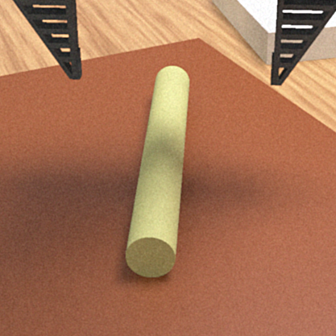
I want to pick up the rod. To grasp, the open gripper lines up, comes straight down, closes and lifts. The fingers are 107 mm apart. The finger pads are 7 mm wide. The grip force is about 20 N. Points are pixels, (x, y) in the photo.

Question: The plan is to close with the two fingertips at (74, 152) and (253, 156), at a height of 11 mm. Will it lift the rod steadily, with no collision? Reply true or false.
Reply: true
